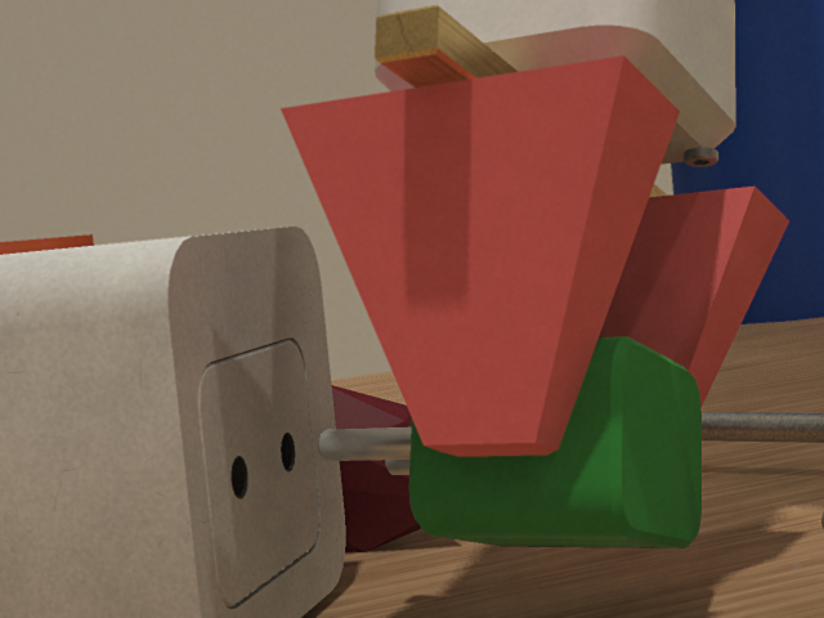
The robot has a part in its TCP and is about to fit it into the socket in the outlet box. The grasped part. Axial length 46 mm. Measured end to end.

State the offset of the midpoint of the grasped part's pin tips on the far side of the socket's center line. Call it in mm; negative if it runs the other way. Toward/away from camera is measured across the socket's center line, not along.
7
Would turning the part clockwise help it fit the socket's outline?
No.
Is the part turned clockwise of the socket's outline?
Yes.
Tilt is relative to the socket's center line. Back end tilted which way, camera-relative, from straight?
Toward the camera.
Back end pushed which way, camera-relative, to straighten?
Away from the camera.
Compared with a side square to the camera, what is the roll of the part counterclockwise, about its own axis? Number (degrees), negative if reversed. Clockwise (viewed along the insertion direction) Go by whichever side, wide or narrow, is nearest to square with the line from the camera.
-7.3
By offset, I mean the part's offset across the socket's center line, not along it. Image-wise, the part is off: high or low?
High
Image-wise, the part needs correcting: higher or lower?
Lower
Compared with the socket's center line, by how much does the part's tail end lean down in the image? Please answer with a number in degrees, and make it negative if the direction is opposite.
1.5
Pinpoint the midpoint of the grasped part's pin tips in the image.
(358, 453)
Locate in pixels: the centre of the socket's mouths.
(265, 464)
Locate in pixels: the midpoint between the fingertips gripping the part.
(555, 470)
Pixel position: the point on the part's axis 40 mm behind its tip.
(619, 447)
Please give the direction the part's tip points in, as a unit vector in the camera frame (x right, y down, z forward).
[-0.88, 0.06, 0.47]
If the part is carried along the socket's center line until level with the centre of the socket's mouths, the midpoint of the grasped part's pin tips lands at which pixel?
(283, 457)
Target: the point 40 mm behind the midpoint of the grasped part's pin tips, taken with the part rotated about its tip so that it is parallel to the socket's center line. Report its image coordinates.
(634, 439)
